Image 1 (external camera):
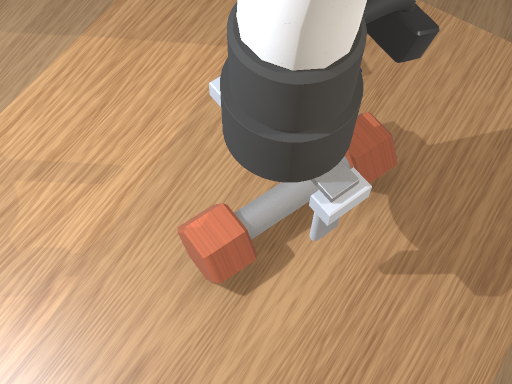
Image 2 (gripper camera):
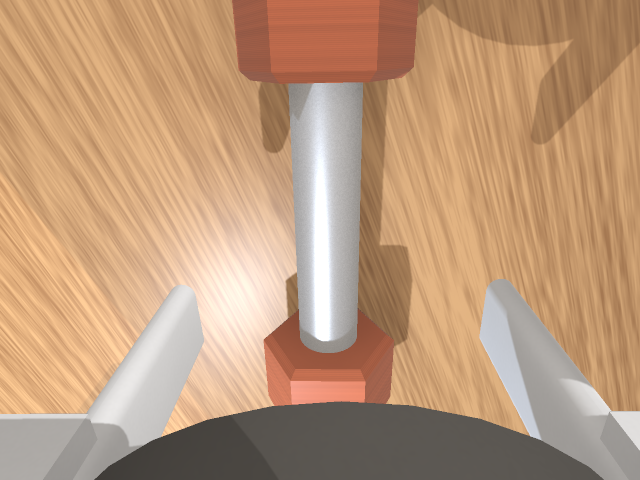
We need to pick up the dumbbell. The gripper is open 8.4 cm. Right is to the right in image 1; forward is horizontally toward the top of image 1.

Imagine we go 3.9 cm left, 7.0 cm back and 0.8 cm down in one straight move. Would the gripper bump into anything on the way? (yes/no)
no
